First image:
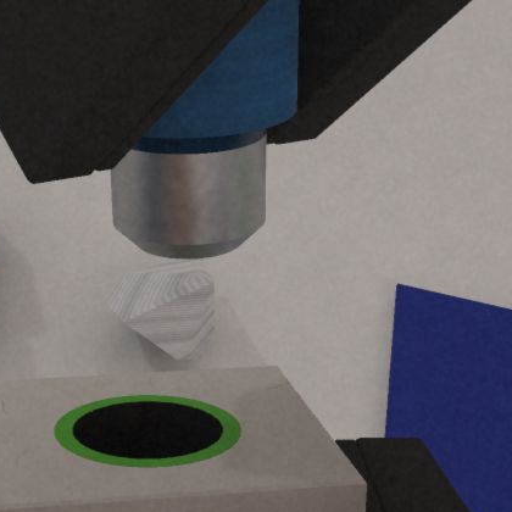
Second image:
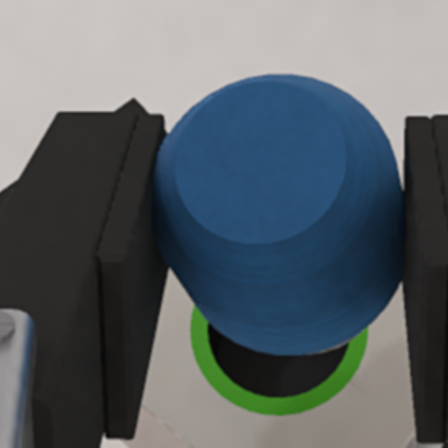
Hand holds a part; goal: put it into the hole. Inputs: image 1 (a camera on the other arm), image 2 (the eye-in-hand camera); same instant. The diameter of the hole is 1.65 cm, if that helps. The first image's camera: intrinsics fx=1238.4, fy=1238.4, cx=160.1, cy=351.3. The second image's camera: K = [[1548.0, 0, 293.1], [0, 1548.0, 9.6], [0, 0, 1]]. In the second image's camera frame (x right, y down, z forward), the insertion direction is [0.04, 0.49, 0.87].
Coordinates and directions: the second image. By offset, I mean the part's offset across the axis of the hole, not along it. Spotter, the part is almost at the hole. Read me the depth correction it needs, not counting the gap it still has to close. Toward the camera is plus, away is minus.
-2.5 mm
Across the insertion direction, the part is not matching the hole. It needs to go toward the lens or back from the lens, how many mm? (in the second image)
Back from the lens, 2.5 mm.
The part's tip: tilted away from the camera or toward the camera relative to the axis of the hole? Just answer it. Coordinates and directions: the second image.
Away
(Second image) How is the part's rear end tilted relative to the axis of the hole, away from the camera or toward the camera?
Toward
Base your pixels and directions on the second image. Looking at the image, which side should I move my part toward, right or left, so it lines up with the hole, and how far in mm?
Left, 4.0 mm
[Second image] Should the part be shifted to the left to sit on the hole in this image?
Yes
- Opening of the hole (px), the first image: (147, 428)
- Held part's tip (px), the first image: (189, 240)
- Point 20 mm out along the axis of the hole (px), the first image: (147, 251)
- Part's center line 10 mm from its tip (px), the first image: (187, 147)
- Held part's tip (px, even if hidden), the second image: (311, 282)
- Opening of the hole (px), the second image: (279, 326)
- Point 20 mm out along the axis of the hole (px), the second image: (270, 265)
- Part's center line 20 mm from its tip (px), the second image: (284, 218)
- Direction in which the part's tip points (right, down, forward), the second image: [0.13, 0.45, 0.89]
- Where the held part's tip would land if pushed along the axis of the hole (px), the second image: (316, 344)
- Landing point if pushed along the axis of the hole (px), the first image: (187, 423)
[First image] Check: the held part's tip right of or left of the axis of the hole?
Right
